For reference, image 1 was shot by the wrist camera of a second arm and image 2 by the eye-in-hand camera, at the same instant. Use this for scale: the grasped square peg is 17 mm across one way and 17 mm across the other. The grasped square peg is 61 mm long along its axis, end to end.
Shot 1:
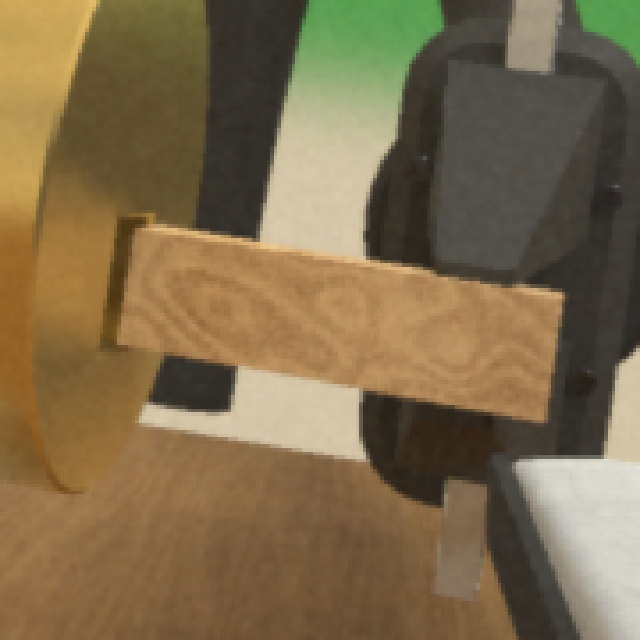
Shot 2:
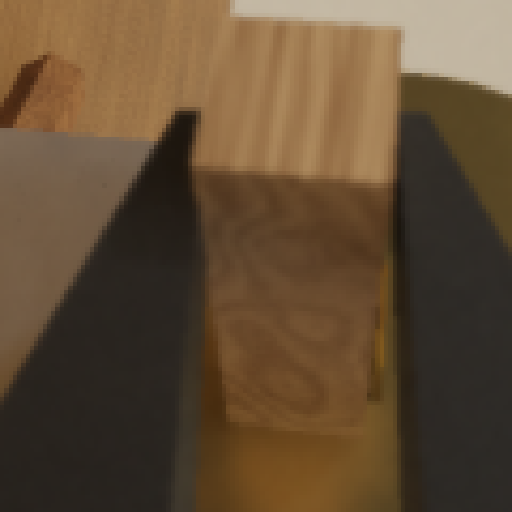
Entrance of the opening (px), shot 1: (126, 284)
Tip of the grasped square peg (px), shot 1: (140, 283)
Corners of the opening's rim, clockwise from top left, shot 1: (118, 220), (153, 217), (134, 343), (98, 355)
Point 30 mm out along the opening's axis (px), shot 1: (329, 319)
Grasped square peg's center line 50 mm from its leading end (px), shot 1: (477, 342)
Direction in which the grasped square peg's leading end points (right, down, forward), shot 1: [-0.96, -0.14, 0.23]
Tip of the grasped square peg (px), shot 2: (301, 367)
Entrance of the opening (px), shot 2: (306, 321)
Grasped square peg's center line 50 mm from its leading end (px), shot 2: (301, 160)
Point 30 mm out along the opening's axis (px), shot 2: (309, 205)
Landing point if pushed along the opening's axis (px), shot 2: (301, 368)
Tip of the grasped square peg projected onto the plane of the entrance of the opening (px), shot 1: (138, 282)
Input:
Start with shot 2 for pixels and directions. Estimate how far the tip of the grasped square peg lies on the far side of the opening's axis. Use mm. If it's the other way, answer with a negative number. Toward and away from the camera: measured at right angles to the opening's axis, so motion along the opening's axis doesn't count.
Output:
-7
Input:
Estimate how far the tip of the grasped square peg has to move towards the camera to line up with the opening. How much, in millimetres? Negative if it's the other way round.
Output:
-7
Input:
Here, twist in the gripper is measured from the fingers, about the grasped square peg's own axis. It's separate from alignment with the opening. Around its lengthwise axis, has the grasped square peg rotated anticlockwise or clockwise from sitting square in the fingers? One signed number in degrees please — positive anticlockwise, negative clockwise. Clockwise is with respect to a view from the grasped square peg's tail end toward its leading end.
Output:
-5
